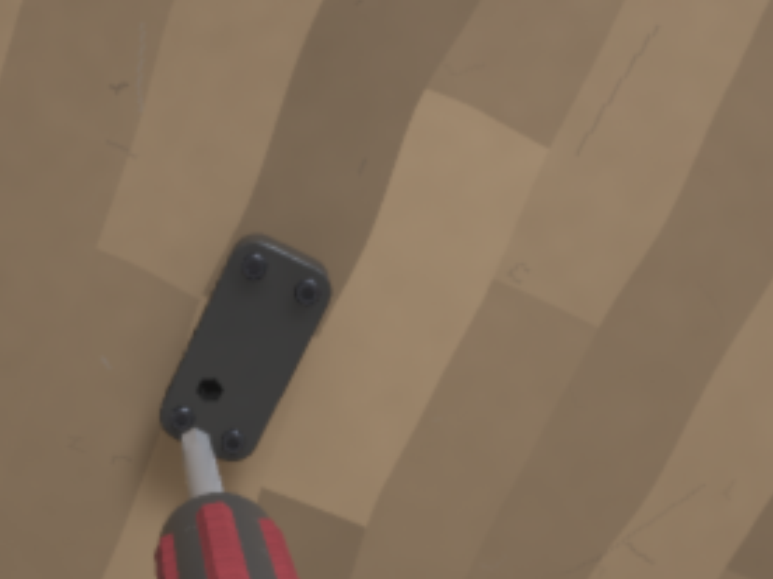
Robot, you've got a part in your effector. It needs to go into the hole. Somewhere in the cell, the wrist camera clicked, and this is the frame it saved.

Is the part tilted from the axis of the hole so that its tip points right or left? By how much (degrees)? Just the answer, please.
left, 8°

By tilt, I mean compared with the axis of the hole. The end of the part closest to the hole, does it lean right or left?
It leans left.

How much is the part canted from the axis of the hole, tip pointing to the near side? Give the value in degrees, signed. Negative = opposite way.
-3

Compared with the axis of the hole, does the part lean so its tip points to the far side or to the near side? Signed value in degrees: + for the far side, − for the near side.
+3

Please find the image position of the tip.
(194, 441)

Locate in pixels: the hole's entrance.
(209, 390)

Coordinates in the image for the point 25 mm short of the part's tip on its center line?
(204, 485)

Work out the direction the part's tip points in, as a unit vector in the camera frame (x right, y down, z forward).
[-0.12, -0.36, 0.92]

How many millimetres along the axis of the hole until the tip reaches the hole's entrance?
35.0 mm

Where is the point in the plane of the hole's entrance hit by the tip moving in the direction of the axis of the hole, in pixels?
(206, 388)

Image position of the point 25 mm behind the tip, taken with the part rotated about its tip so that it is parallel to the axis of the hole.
(184, 489)
